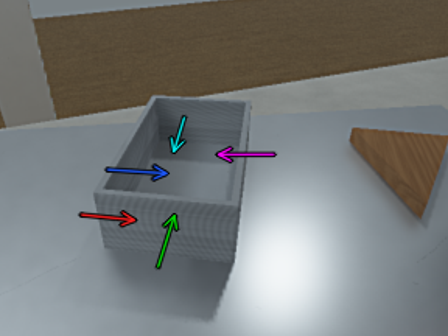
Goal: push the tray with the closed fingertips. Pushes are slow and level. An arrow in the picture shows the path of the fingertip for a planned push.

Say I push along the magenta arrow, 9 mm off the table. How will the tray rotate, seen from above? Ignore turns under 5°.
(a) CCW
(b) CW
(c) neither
a
